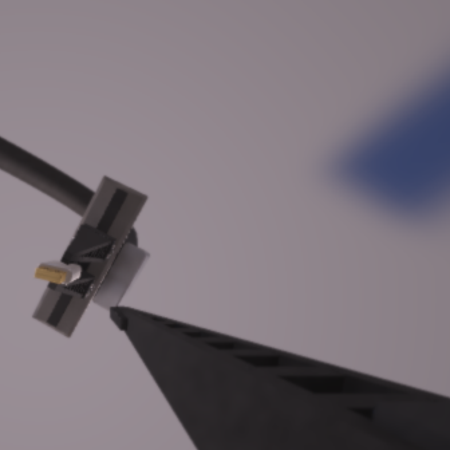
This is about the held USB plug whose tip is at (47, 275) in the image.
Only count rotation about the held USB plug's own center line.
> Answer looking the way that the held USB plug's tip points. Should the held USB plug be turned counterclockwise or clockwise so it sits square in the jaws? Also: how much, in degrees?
15° counterclockwise
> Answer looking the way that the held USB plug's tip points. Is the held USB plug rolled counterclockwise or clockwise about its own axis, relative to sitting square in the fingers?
Clockwise
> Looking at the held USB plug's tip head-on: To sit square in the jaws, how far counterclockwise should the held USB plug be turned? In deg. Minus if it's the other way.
-15
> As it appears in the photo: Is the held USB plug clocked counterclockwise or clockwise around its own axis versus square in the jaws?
Counterclockwise
